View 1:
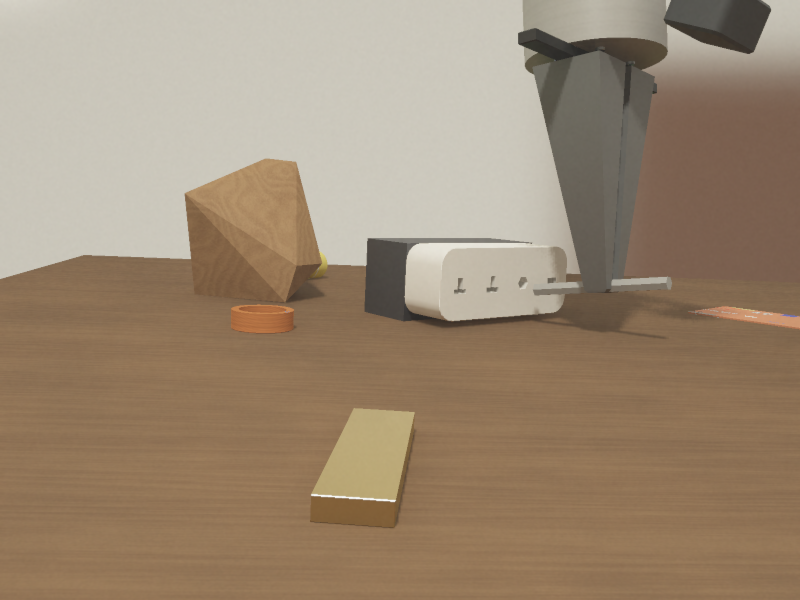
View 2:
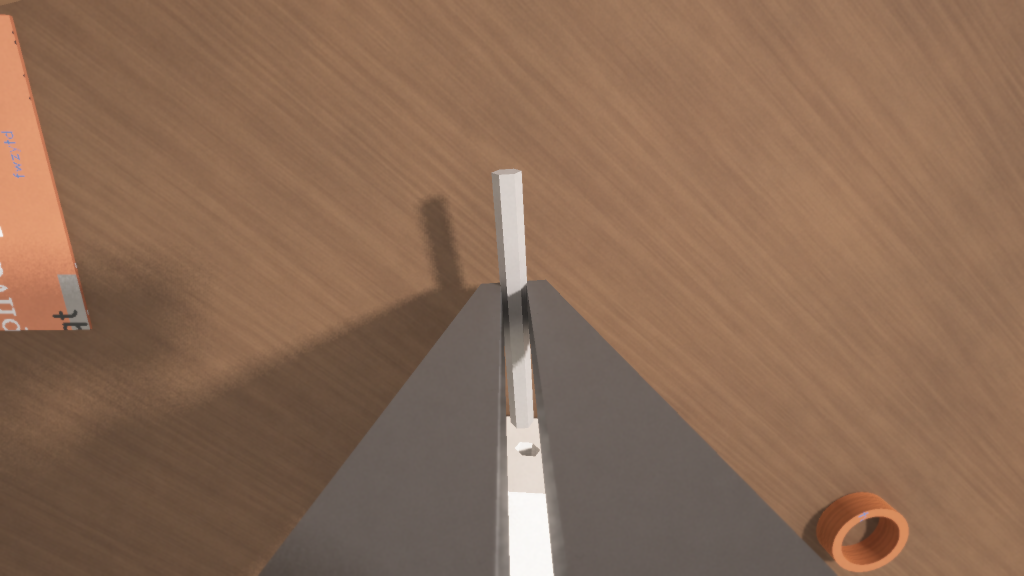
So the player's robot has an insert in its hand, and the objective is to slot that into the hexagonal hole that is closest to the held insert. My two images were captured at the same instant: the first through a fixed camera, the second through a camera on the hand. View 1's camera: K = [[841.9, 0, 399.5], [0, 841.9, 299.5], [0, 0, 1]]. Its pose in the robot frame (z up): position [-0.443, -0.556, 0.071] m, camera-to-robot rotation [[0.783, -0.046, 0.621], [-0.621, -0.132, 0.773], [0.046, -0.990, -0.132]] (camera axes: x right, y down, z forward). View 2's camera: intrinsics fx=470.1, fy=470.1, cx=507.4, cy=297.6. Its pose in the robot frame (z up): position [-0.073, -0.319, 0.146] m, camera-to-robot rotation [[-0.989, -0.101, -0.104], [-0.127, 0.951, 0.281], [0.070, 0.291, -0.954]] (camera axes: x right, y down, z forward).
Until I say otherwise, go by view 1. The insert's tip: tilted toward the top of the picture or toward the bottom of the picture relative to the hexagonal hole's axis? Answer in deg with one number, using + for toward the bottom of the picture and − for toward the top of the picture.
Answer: 11

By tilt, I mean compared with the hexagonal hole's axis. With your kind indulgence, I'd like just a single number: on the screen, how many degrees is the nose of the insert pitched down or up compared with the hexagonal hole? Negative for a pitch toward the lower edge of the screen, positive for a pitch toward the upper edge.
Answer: -11°

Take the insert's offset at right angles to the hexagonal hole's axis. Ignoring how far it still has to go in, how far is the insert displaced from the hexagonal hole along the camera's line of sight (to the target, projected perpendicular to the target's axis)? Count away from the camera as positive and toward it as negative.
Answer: +2.8 mm

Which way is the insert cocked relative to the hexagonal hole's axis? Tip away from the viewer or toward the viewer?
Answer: toward

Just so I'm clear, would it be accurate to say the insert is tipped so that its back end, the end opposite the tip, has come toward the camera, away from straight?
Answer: No
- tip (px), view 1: (536, 289)
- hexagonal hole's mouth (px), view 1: (523, 283)
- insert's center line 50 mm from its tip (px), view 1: (620, 285)
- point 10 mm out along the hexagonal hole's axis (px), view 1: (536, 285)
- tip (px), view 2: (522, 421)
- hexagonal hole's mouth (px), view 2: (527, 449)
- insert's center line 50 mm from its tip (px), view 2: (512, 271)
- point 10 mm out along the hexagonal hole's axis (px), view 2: (532, 420)
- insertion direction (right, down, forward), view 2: [-0.13, 0.95, 0.28]
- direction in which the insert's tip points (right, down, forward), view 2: [0.06, 0.90, 0.44]
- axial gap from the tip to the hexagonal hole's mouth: 7.7 mm
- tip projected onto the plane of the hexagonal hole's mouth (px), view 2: (518, 443)
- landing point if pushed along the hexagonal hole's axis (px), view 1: (525, 288)

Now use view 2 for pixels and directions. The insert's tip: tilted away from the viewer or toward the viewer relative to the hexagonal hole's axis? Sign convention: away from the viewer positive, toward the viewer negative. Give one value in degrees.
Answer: 11
